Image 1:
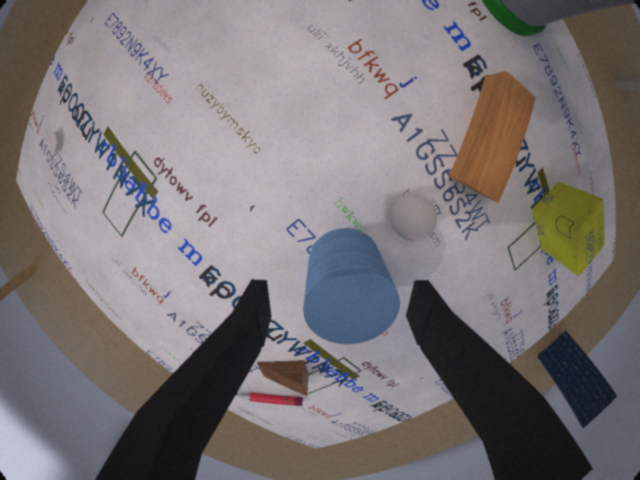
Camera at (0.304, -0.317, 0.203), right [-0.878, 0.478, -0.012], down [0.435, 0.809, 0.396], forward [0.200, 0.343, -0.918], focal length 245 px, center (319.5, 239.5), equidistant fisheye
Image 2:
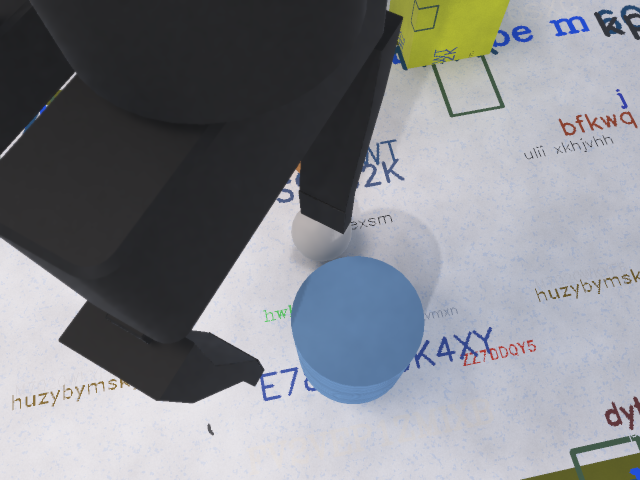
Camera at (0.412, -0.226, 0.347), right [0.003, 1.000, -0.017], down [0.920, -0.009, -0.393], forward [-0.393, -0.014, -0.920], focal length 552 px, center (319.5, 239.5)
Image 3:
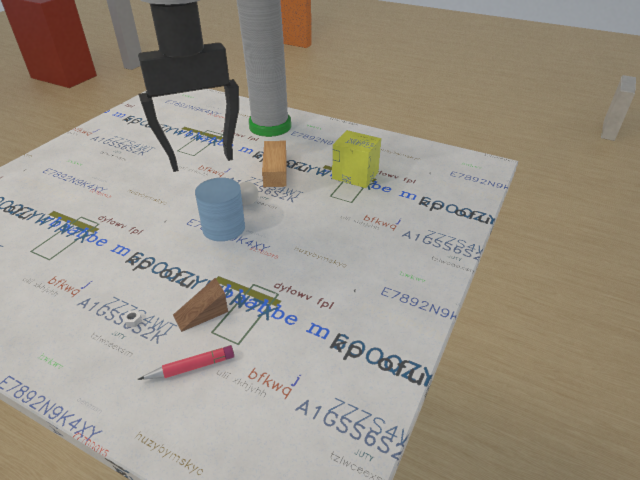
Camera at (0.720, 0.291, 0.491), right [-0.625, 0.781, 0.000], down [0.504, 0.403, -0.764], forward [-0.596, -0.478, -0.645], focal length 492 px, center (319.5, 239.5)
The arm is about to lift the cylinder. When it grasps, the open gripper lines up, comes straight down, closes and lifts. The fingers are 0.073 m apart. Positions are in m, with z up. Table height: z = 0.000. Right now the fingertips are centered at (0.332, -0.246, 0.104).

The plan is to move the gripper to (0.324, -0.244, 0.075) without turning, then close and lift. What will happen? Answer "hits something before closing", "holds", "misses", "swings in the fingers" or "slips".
misses

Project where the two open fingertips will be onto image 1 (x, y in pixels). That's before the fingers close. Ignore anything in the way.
(291, 267) and (408, 267)

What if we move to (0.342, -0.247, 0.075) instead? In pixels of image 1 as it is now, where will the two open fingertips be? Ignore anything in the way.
(263, 274) and (380, 276)

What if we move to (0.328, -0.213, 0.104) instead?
(308, 337) and (429, 332)

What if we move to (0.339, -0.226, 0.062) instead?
(289, 286) and (392, 286)

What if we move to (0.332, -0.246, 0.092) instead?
(273, 285) and (403, 286)

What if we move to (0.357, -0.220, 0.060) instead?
(272, 299) and (371, 301)

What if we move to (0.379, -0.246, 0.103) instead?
(208, 323) and (329, 330)

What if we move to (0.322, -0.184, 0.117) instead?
(341, 377) and (452, 366)
